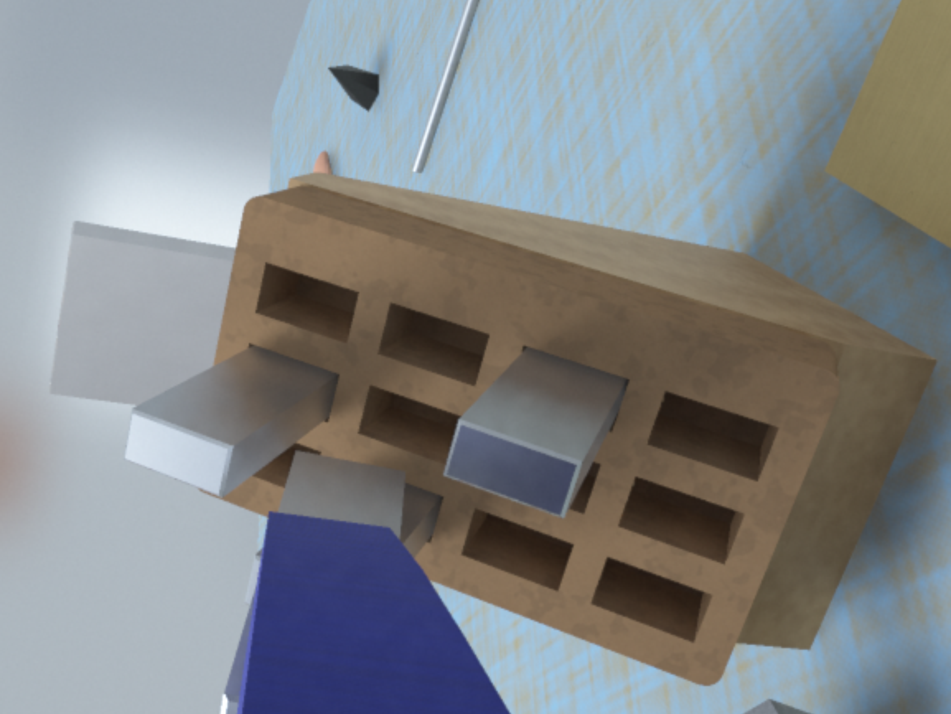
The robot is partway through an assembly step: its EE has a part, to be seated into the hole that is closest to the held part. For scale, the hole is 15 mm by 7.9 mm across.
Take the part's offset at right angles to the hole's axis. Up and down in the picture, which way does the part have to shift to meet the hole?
Up
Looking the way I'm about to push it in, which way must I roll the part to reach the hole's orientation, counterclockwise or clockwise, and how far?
Clockwise, 3°.
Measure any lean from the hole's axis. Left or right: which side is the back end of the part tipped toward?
Right
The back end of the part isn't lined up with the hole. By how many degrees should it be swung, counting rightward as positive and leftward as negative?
-15°
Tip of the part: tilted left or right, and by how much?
Left by 15°
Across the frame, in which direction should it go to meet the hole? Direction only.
right
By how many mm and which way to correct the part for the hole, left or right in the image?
1.3 mm right
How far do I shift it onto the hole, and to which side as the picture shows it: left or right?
1.3 mm to the right
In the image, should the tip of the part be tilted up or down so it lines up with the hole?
down
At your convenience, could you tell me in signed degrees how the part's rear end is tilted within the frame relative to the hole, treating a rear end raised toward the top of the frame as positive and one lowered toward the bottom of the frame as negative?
-6°
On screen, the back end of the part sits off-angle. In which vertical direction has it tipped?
Down
